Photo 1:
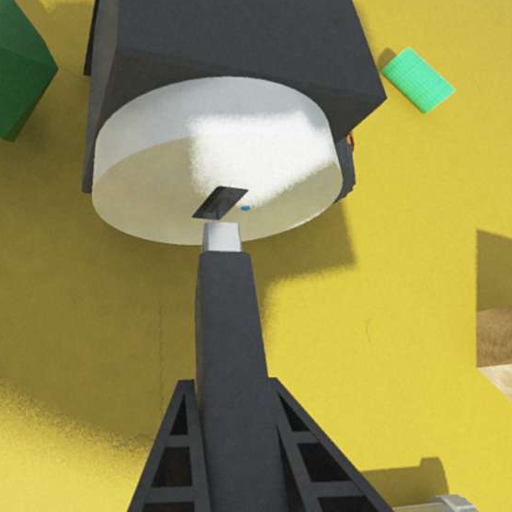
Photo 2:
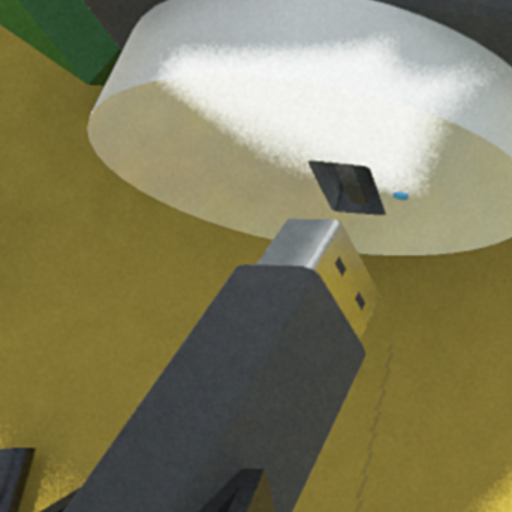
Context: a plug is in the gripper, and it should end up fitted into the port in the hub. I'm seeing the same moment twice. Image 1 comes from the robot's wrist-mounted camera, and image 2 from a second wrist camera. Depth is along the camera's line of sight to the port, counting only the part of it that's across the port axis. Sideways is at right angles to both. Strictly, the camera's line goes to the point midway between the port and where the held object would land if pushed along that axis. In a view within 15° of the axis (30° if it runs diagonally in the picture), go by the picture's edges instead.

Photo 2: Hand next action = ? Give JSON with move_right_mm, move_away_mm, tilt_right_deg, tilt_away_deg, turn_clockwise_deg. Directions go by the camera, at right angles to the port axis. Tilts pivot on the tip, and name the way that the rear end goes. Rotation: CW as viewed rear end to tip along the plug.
{"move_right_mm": -0.6, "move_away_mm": -2.3, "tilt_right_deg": 12, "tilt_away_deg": 15, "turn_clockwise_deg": 16}
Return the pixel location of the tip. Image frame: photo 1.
(218, 247)
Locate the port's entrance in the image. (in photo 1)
(218, 204)
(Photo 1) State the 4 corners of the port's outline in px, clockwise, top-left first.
(217, 185), (250, 189), (219, 220), (190, 217)
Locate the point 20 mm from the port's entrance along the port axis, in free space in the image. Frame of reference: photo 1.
(227, 297)
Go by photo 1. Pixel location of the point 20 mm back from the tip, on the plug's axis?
(225, 336)
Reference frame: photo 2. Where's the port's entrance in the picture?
(349, 190)
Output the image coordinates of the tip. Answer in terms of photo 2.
(337, 259)
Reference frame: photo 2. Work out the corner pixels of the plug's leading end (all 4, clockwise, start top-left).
(285, 216), (341, 218), (383, 297), (333, 295)
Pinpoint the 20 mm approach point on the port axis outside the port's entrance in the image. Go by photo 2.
(310, 339)
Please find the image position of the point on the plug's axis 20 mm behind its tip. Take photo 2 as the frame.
(254, 403)
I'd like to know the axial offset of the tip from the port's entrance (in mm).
9.0
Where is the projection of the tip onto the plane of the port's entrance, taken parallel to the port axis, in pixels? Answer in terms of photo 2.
(353, 197)
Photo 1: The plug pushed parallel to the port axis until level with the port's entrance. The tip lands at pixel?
(214, 208)
